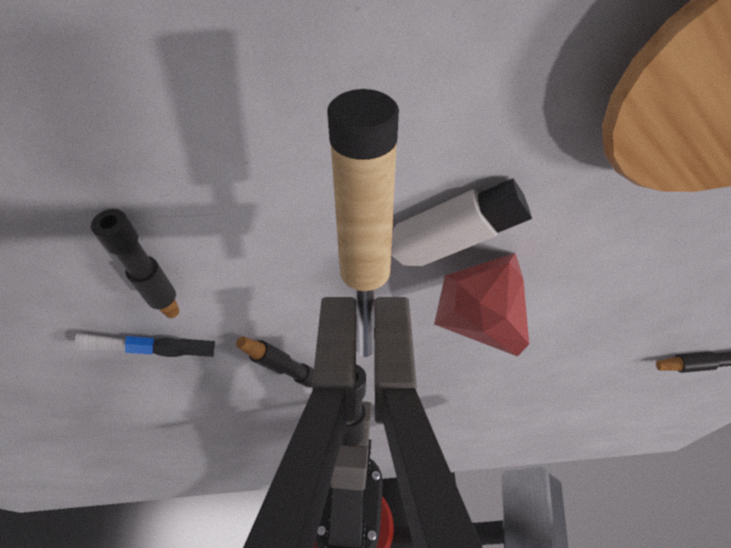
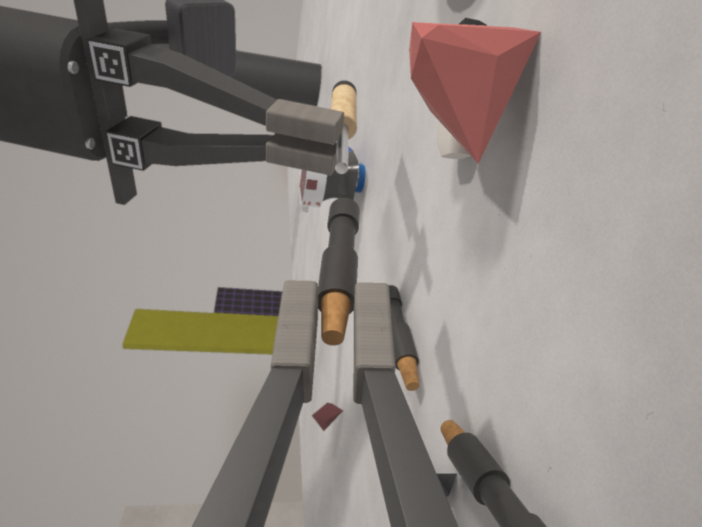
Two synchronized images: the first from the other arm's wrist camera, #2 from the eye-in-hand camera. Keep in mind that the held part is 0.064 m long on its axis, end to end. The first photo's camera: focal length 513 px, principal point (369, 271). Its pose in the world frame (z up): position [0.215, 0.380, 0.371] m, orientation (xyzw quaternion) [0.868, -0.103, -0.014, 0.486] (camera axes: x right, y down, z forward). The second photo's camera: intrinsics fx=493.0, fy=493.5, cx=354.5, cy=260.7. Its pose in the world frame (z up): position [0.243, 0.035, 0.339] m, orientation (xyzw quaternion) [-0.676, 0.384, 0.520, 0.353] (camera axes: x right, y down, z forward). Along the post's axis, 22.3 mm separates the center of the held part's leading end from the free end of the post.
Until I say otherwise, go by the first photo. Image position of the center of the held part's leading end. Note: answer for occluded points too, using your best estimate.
(350, 376)
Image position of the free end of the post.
(365, 350)
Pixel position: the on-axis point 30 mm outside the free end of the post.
(366, 391)
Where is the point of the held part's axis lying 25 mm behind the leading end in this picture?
(350, 407)
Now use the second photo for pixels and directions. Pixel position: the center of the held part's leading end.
(344, 210)
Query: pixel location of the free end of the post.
(341, 168)
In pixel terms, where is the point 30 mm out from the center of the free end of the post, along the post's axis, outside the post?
(340, 207)
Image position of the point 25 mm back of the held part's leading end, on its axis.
(340, 251)
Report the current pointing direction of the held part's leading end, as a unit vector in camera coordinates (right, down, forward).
[0.03, -0.63, 0.78]
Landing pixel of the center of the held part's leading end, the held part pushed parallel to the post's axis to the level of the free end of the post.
(345, 181)
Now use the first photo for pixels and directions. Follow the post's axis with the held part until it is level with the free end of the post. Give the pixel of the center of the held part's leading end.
(348, 345)
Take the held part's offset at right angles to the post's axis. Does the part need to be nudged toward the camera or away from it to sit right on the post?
Toward it
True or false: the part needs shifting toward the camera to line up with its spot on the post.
True
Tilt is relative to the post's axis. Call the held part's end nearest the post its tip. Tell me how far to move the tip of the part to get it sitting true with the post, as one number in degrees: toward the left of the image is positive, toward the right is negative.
2°
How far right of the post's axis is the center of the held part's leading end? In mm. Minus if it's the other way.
-5.5
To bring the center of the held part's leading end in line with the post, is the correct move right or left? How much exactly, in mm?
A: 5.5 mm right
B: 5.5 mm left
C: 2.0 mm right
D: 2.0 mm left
A
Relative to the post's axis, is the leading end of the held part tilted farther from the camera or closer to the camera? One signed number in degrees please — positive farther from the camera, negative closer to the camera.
2
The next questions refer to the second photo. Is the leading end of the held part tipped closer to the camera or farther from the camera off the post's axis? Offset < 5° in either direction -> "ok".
ok
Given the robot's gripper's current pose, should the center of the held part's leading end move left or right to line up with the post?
Left
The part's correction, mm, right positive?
-1.7 mm
